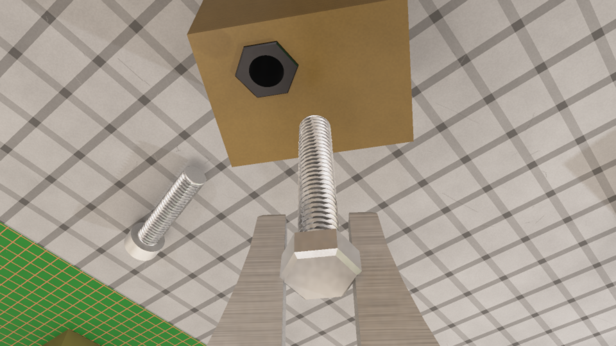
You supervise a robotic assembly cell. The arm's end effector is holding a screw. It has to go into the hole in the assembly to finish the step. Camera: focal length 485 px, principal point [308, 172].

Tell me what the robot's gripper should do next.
Shift the screw 15.9 mm left and 10.2 mm towards the camera. Then slide it straight in.
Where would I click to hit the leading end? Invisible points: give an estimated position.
[314, 127]
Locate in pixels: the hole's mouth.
[266, 71]
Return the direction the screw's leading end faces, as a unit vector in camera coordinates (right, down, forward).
[-0.01, -0.62, 0.78]
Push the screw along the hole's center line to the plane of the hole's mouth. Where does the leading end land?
[313, 101]
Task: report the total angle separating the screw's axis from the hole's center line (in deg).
0
